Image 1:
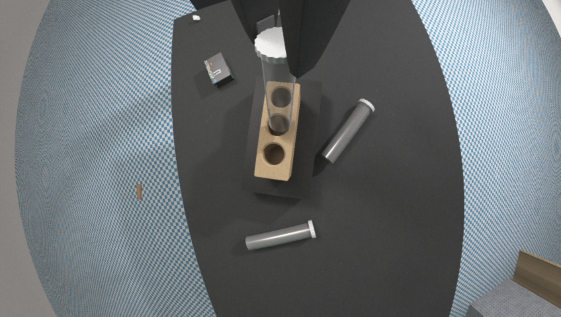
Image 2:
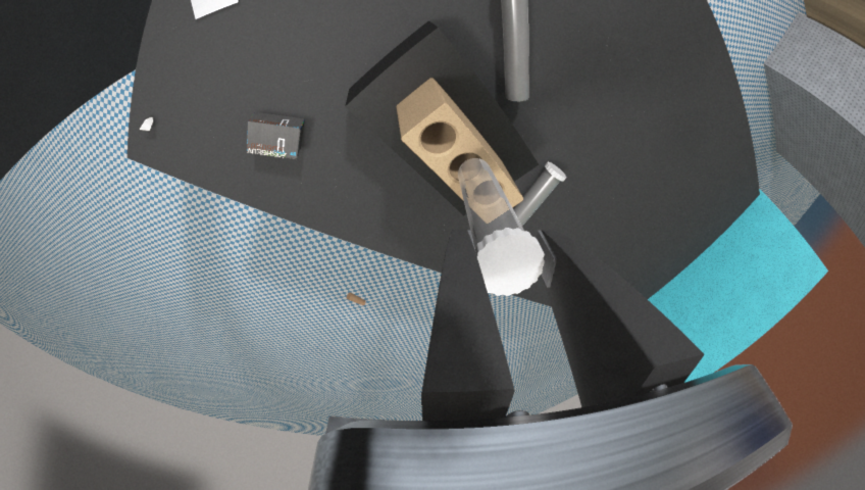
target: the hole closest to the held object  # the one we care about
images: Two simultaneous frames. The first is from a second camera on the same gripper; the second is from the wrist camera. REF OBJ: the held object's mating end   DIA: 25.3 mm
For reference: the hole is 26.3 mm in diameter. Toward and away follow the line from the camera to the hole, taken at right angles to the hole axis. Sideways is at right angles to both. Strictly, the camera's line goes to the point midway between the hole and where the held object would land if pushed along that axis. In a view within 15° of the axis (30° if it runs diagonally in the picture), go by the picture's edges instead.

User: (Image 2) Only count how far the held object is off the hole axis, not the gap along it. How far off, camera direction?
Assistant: 2.7 mm too close to the camera.

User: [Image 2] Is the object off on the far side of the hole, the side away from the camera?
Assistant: No

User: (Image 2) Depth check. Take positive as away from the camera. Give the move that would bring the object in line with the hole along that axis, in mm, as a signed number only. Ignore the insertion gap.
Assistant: +2.7

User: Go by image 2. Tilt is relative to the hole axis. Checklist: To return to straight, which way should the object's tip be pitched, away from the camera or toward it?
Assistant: The tip should be pitched 17° toward the camera.

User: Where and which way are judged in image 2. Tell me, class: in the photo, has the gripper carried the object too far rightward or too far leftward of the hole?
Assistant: It has carried it too far rightward.
